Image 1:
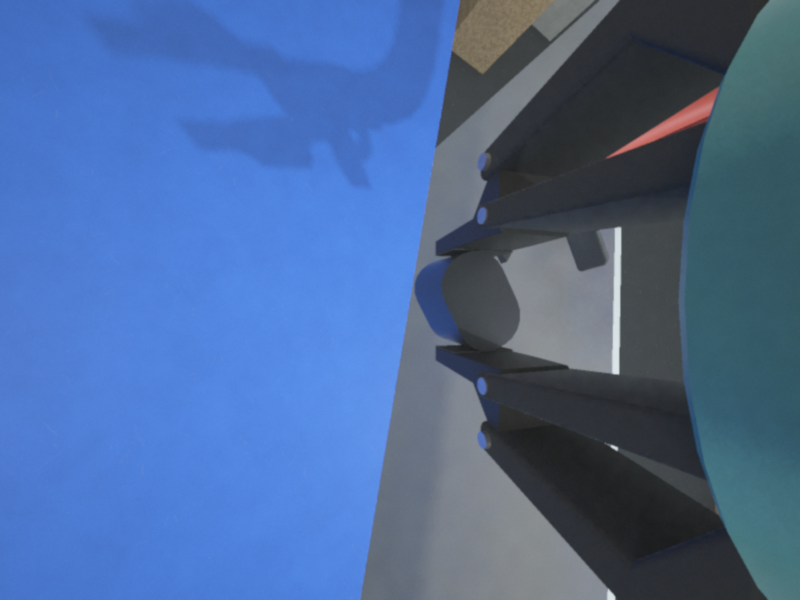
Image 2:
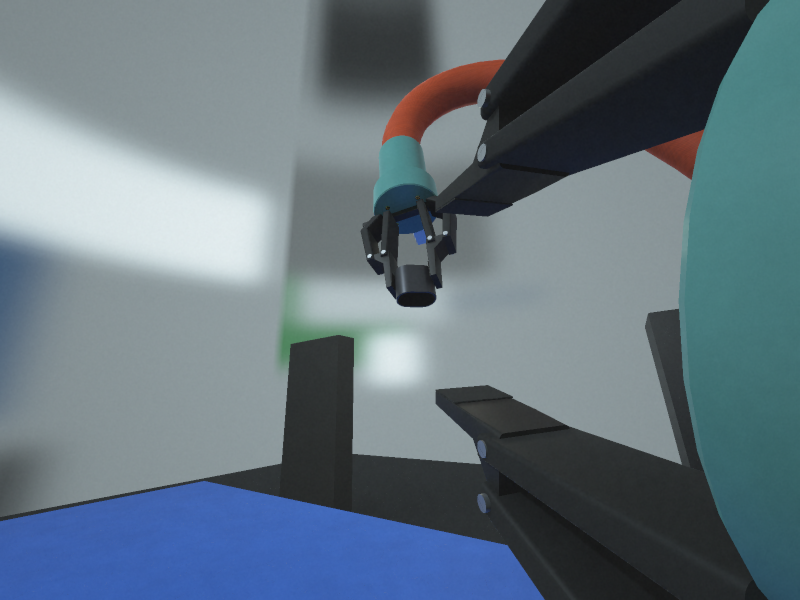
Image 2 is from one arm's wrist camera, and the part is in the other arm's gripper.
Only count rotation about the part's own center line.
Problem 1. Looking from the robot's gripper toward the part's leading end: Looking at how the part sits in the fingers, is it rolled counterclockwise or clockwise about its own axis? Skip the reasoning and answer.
counterclockwise
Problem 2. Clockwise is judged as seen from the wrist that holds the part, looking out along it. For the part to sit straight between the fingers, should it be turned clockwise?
yes
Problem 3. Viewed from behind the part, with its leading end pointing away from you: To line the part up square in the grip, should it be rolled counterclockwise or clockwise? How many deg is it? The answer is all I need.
clockwise, 28 deg
